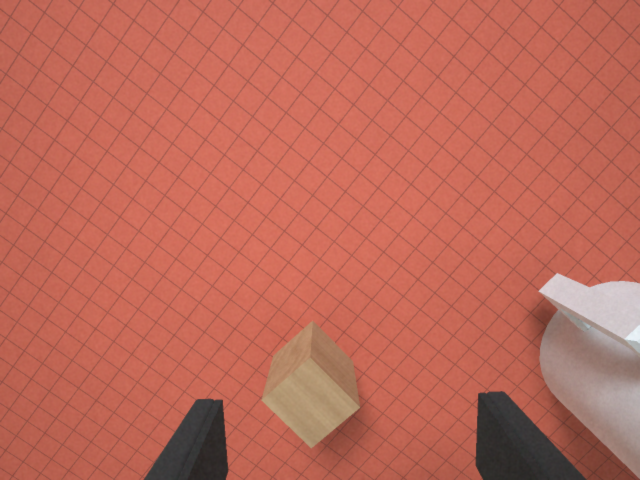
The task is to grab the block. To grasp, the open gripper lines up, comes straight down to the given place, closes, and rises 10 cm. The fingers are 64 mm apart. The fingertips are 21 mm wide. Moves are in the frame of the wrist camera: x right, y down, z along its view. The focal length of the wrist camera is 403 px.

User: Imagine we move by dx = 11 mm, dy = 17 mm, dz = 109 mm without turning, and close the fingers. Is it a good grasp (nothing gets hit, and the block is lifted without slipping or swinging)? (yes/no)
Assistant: no

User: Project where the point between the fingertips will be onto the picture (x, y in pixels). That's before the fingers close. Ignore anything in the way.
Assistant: (355, 366)
